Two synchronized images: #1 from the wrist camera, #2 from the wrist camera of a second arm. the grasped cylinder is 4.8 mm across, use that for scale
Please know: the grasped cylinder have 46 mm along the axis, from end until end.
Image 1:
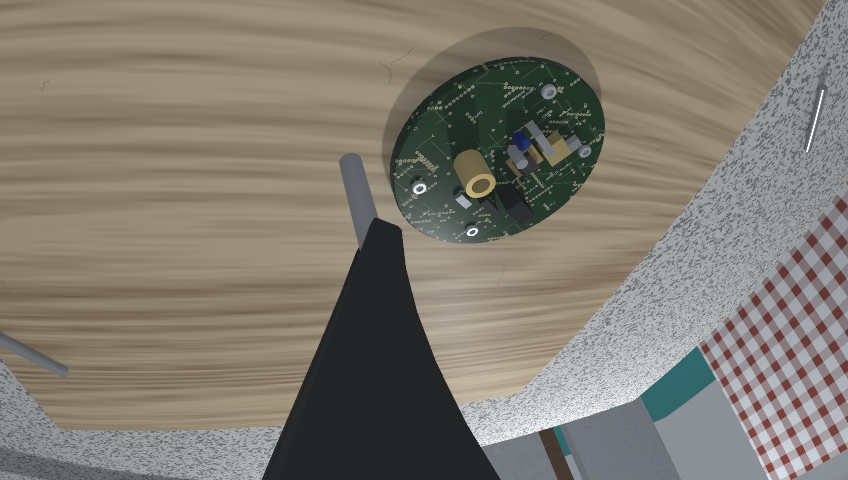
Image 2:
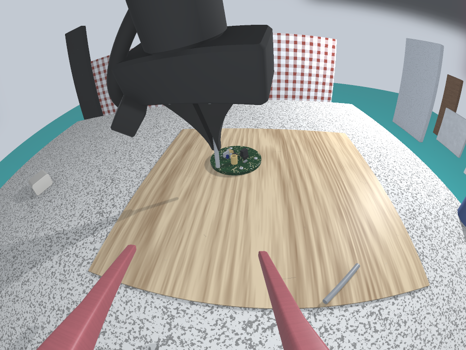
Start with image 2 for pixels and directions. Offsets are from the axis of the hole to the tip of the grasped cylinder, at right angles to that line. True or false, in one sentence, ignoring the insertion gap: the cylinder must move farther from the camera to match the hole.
True, it must move farther from the camera.
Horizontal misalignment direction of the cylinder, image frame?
left
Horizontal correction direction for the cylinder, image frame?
right
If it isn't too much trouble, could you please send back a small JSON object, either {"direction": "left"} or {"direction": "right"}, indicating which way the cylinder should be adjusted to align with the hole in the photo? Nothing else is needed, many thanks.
{"direction": "right"}
